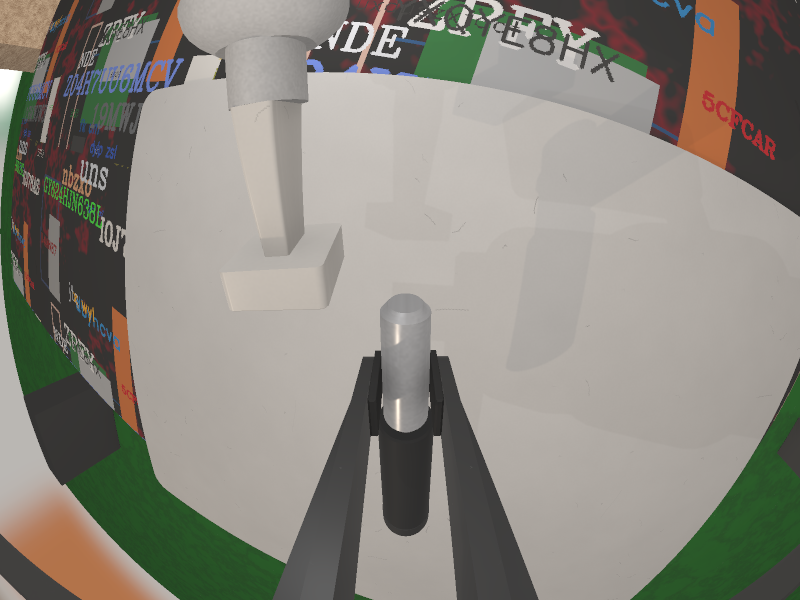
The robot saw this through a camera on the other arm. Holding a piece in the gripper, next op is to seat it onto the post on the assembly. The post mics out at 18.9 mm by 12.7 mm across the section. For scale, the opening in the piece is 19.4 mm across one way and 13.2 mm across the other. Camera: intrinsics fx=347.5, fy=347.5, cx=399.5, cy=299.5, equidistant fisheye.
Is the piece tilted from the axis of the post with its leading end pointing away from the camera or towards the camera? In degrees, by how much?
Away, 11°

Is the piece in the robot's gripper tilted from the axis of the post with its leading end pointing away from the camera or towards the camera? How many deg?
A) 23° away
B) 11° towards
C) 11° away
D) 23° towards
C

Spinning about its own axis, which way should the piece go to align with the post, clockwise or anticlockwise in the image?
It should go clockwise.

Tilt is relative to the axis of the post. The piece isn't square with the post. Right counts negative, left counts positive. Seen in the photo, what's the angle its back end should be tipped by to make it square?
-2°

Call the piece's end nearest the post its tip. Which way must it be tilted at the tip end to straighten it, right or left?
left

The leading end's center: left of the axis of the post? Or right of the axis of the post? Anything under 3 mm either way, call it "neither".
Left

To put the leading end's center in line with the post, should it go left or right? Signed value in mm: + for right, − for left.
27.8

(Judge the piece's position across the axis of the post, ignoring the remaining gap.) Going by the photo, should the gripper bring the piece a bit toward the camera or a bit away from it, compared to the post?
A bit toward the camera, 5.9 mm.

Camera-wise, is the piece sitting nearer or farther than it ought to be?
farther

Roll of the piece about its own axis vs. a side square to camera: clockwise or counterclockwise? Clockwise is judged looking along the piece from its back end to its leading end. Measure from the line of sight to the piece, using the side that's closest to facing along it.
Clockwise
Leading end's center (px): x=292, y=280
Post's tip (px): x=405, y=302
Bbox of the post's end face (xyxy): [387, 293, 423, 313]
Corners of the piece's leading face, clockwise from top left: x=267, y=259, x=345, y=255, x=328, y=309, x=227, y=312
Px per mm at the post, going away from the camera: 1.5
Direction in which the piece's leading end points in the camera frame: [0.02, 0.87, 0.49]
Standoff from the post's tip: 5.7 mm
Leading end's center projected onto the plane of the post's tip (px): x=294, y=301
